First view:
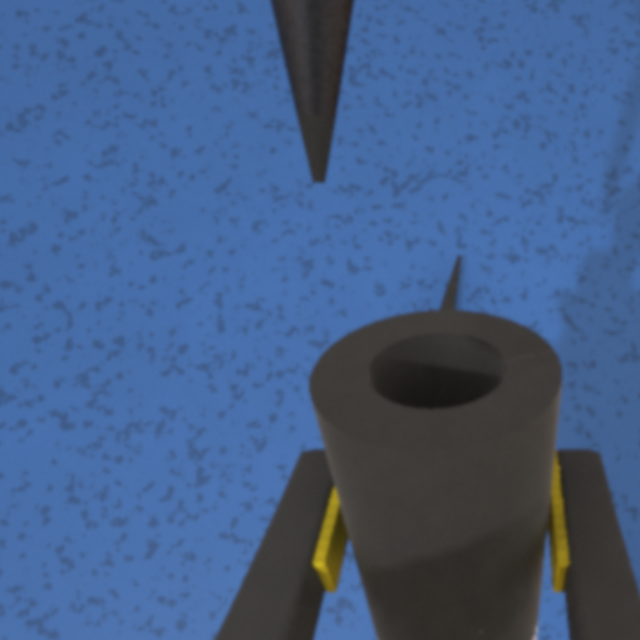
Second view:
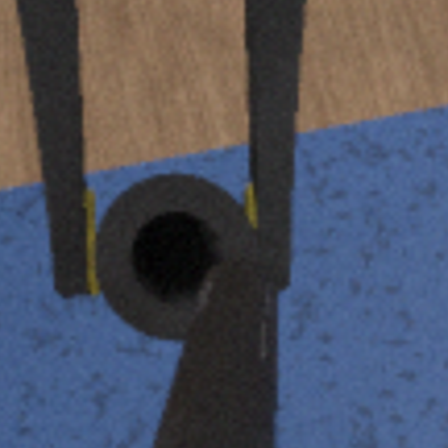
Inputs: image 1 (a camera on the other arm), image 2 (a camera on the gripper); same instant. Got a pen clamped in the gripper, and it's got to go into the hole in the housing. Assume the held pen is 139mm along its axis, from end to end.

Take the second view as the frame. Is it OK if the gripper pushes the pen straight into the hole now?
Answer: No. Tilt the pen's rear end 7.2 deg right and 8.2 deg up in the image, pivoting on its leading end. Move the pen 8.7 mm left. Then slide it straight in.

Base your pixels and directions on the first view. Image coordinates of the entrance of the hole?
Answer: (437, 367)

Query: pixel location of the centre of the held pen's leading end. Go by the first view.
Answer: (318, 182)

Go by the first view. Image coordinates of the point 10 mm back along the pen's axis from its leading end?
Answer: (313, 33)

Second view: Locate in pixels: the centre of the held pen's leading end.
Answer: (243, 267)

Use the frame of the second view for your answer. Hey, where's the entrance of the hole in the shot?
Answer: (176, 258)

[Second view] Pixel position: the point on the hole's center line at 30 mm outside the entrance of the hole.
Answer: (186, 269)

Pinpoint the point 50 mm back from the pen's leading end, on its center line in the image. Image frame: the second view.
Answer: (228, 366)

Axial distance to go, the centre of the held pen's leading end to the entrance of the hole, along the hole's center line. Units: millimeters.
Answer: 17.8 mm

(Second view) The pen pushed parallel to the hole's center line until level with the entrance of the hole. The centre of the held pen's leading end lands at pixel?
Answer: (232, 260)

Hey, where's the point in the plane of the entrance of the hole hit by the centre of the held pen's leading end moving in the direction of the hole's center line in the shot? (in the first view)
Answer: (354, 364)
